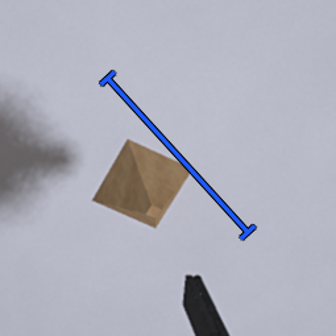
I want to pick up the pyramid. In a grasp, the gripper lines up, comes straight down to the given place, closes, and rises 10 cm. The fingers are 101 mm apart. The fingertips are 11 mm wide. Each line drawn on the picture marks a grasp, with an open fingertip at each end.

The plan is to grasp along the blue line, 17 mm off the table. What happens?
The fingers miss it, and close on air.
